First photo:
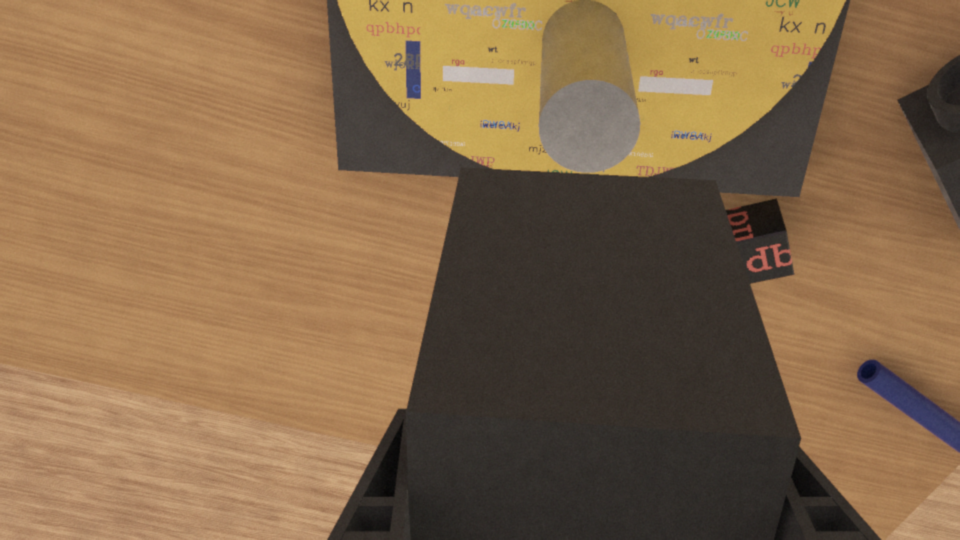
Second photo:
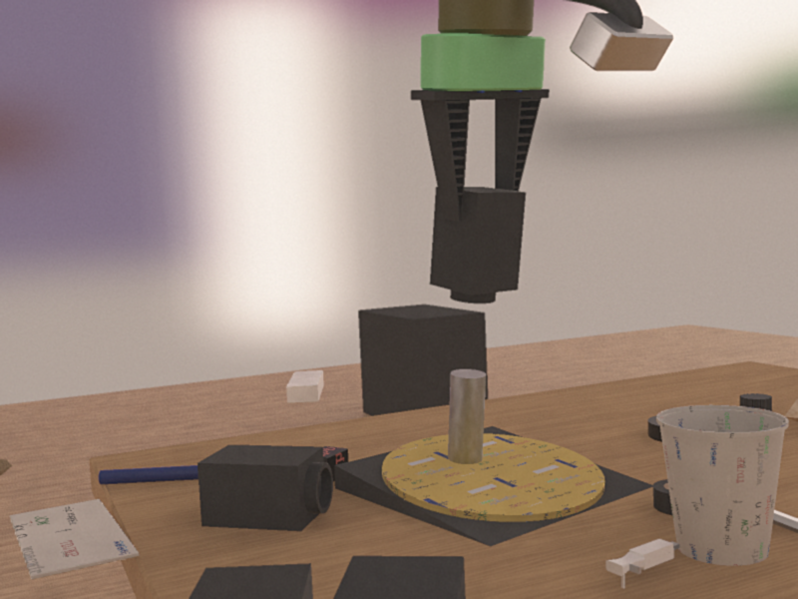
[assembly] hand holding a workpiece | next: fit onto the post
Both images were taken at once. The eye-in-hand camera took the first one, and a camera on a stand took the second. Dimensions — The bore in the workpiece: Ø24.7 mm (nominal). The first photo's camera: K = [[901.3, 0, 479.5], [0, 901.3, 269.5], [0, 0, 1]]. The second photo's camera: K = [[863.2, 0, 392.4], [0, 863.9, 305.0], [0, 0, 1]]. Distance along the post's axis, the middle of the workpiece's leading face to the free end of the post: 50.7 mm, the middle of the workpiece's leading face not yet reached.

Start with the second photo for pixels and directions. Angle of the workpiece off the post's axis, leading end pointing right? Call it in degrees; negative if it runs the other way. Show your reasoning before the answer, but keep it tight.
Leading end at [472, 299]
50 mm back along its center line: [478, 225]
If it were straight, that would be at [475, 224]
The difference has a component of 2.5 px right
At about 1.52 px/mm, that's 2.5 / 1.52 = 1.6 mm
Its back end leans asin(1.6 / 50) = 2° that way, so its leading end points left
Answer: -2
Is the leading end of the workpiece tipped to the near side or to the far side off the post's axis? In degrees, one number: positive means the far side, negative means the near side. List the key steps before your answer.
If it were straight, the workpiece would be seen about 80° from end-on
It's seen about 79° from end-on
Its back end leans 80 - 79 = 1° to the near side, so its leading end points to the far side
Answer: 1
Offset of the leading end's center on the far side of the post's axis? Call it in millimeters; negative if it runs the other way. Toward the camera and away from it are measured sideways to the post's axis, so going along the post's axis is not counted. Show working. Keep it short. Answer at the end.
The second photo: leading end at [472, 299], post at [468, 373]
The first photo: leading end at [577, 248], post at [589, 127]
Let g be the gap along the axis, d the offset away from the second photo's camera, and s the offset to the right in the second photo
s ≈ 1.0 mm
In the second photo it looks 50.1 mm out along the axis: 0.97 g + 0.25 d = 50.1
In the first photo it looks -3.8 mm across the axis (right is positive): -0.8 d - 0.6 s = -3.8
Solving: g = 50.6 mm, d = 4.0 mm
Answer: 4.0
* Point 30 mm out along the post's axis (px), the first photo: [593, 188]
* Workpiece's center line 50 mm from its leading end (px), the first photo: [582, 421]
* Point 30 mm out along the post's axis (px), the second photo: [469, 330]
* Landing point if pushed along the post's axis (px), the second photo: [469, 372]
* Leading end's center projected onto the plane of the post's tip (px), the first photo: [573, 135]
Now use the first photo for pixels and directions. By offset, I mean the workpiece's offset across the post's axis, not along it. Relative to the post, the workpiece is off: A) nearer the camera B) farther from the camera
B
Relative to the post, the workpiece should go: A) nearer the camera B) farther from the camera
A
